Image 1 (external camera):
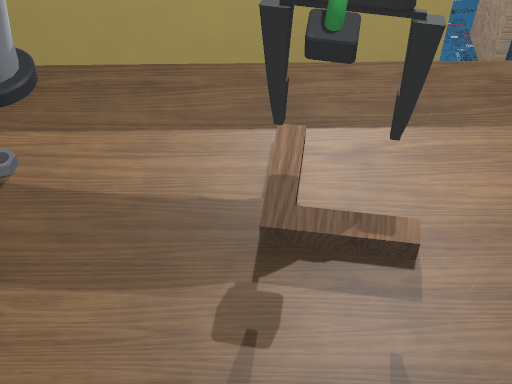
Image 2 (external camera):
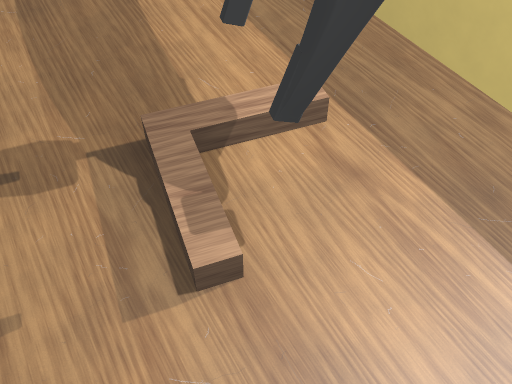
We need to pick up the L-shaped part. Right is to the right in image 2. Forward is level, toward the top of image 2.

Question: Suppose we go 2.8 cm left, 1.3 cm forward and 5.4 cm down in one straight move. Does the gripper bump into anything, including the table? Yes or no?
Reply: No
